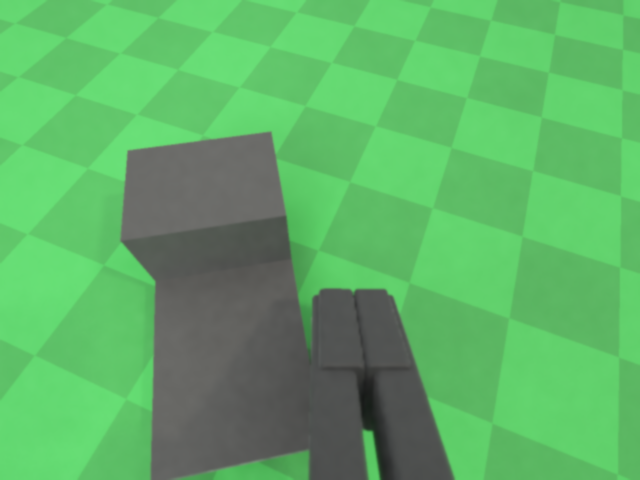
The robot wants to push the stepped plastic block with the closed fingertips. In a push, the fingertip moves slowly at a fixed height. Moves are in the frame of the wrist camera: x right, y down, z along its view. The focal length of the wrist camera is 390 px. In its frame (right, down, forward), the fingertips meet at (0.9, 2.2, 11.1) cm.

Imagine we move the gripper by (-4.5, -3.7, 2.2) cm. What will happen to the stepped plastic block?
It slides, and turns counterclockwise by about 30° (seen from above).

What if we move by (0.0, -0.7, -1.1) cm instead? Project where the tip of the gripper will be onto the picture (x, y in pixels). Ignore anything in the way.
(355, 300)

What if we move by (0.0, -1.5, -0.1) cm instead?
(352, 265)

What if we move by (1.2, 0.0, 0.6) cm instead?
(389, 313)
